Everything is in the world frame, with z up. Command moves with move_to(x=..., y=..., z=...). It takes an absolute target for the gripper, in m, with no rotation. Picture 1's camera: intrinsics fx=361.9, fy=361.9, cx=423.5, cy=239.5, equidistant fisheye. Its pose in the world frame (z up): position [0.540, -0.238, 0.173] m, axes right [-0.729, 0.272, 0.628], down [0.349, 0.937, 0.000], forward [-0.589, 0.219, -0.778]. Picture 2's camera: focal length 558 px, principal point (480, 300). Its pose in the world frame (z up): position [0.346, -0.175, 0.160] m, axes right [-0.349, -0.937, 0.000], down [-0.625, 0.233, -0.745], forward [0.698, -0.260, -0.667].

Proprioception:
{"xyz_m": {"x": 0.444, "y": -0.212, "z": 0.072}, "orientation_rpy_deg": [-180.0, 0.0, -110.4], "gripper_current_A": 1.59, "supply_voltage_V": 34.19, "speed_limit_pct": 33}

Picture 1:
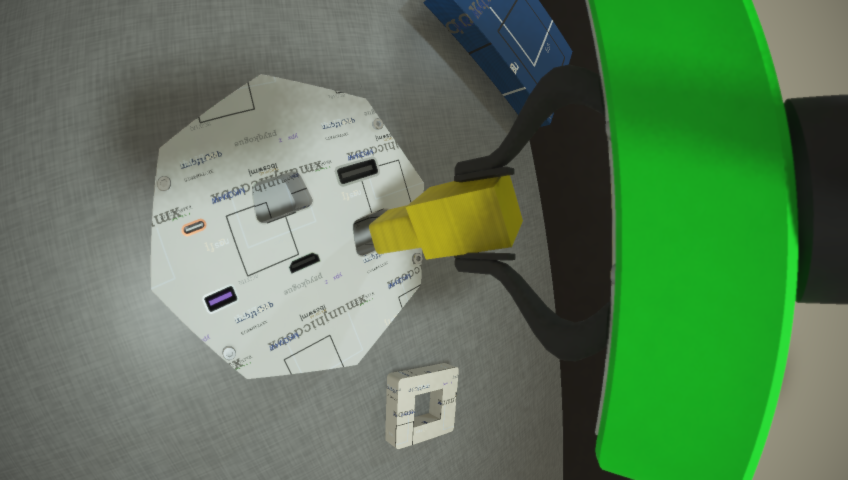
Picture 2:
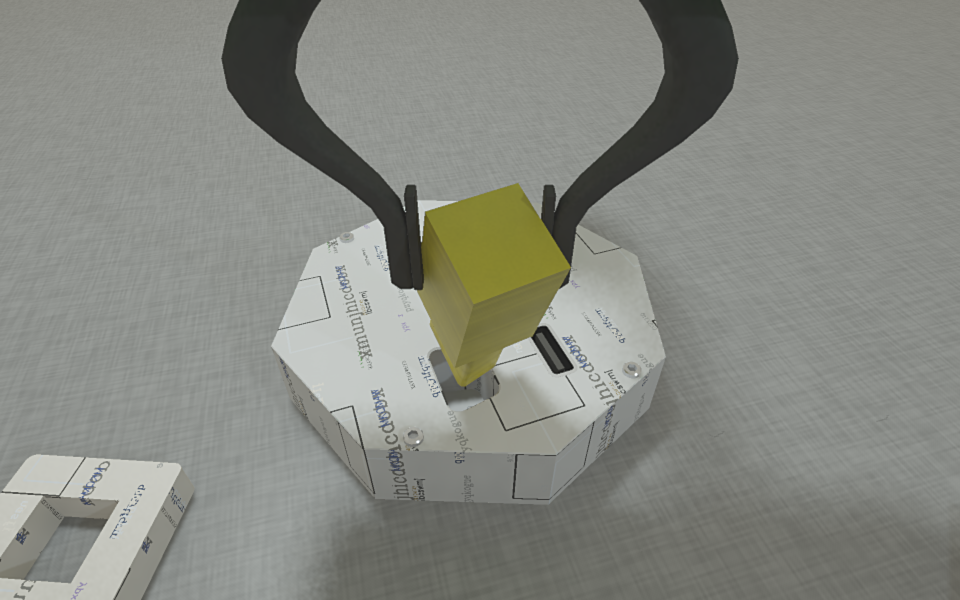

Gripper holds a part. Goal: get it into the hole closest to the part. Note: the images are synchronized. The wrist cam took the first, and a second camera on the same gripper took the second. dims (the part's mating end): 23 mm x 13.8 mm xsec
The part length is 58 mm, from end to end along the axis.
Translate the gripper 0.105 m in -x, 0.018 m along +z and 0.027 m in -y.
move_to(x=0.339, y=-0.239, z=0.090)

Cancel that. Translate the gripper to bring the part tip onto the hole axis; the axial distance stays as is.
move_to(x=0.442, y=-0.211, z=0.072)
